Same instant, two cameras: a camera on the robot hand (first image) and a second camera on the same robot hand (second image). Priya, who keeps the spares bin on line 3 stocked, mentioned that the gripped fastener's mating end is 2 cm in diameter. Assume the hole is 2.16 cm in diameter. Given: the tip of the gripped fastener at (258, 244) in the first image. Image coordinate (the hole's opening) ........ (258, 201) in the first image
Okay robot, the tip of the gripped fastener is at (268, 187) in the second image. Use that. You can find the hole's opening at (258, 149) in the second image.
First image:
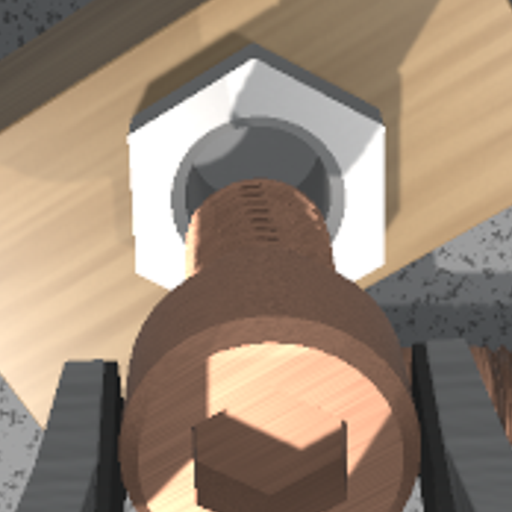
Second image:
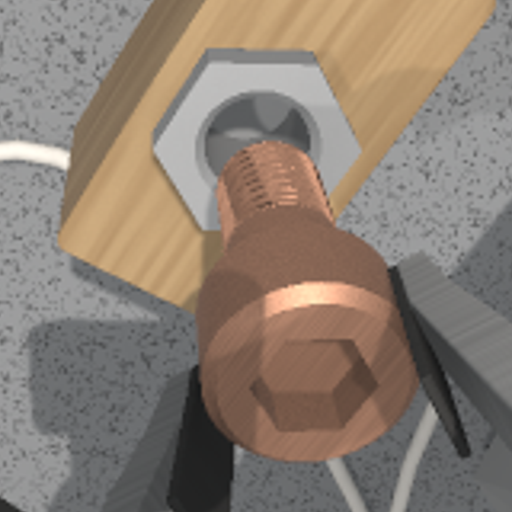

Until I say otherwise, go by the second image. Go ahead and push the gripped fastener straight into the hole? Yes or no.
Yes. It's lined up and straight, so guide it straight in.
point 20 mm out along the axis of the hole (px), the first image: (261, 251)
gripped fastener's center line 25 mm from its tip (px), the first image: (262, 318)
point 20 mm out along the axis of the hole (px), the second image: (268, 194)
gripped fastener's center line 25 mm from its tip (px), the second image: (283, 253)
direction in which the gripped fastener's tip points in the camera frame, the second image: [-0.14, -0.55, 0.82]
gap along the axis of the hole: 1.73 cm
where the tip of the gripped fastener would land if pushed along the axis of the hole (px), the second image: (259, 149)
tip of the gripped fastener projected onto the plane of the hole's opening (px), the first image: (256, 201)
